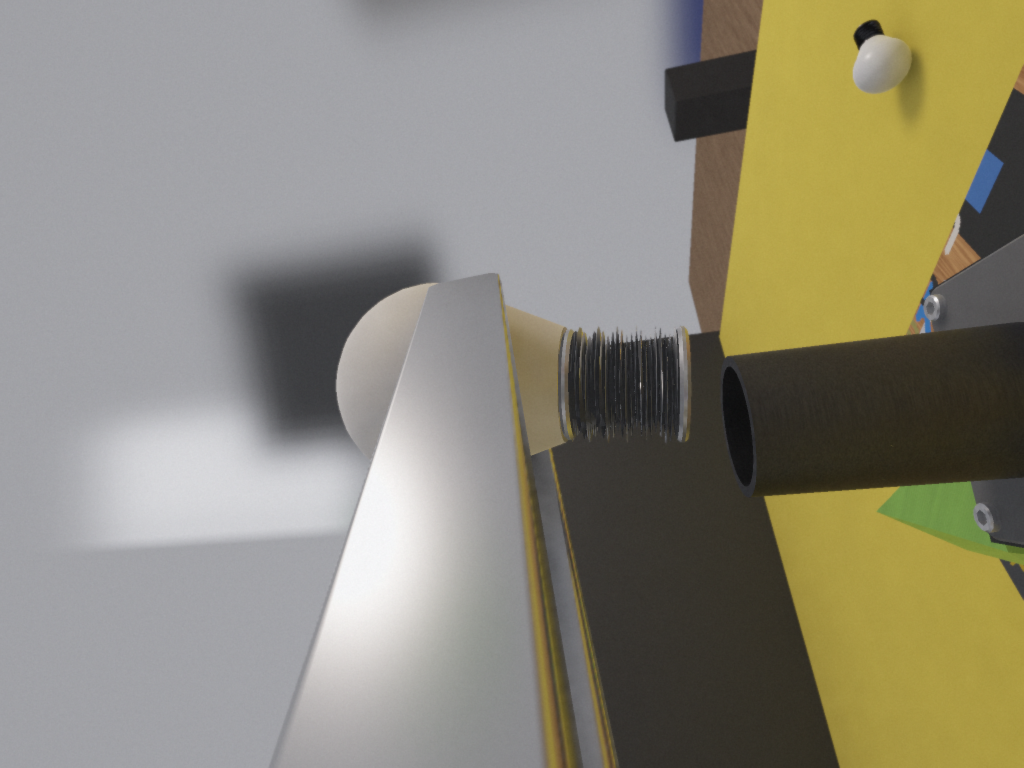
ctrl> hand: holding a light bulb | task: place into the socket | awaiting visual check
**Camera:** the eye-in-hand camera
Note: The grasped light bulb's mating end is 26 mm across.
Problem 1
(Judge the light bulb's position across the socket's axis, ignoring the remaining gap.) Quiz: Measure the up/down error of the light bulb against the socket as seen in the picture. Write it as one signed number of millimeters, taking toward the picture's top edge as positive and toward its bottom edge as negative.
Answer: +10.2 mm

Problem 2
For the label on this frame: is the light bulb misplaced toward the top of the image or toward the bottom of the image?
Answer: Top

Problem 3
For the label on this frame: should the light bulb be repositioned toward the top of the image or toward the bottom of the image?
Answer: Bottom

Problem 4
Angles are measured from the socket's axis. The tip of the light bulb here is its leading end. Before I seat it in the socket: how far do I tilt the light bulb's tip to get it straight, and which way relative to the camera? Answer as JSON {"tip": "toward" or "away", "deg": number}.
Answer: {"tip": "away", "deg": 3}

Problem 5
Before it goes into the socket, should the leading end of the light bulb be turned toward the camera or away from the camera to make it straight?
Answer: away

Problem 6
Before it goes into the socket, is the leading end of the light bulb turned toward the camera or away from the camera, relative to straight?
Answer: toward

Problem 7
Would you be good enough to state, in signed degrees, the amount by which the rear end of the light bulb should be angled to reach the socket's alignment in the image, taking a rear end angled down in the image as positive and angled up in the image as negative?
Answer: +7°

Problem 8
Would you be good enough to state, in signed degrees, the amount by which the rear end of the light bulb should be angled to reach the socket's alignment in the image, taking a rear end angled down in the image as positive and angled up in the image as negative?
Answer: +7°

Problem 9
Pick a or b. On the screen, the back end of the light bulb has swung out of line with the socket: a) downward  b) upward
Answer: b

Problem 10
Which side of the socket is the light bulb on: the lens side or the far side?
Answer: the lens side

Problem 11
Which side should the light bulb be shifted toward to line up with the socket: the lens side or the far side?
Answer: the far side

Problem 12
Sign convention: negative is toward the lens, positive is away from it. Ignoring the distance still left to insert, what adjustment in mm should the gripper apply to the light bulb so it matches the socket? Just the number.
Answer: 11.3
